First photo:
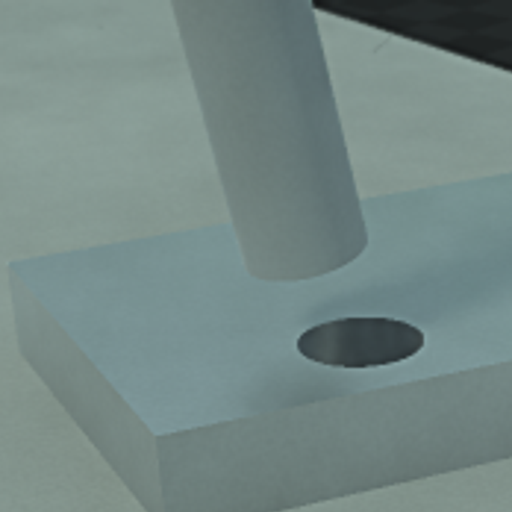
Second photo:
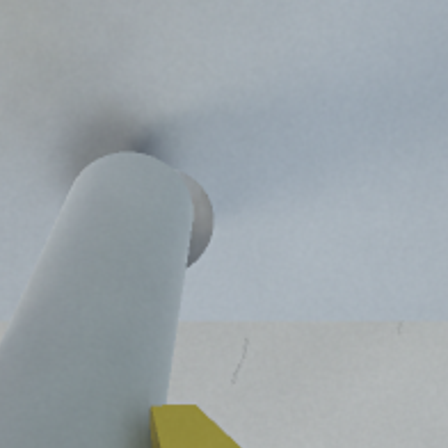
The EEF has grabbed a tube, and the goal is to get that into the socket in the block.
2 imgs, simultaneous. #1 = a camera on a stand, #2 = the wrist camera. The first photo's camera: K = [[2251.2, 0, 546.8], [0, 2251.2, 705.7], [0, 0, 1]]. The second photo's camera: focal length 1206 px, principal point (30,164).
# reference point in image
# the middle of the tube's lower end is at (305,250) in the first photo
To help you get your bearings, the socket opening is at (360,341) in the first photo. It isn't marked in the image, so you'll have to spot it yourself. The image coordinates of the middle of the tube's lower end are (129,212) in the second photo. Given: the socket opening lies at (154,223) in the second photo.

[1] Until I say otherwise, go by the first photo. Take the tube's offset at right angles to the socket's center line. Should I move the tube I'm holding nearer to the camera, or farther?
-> I should move it nearer.
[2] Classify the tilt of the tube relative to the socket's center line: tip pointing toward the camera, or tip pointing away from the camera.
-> Away
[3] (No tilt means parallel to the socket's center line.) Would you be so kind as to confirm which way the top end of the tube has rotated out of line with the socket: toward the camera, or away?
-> Toward
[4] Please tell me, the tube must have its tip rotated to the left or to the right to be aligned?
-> To the left.
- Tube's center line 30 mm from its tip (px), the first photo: (249,31)
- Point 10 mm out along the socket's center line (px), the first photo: (356,270)
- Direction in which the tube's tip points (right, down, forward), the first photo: [0.17, 0.78, 0.61]
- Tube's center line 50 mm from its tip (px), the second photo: (76,392)
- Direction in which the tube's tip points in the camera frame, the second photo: [0.18, -0.30, 0.94]
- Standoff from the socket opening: 12 mm
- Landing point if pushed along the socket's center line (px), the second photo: (122,185)
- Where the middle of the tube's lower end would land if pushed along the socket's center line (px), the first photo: (311,334)
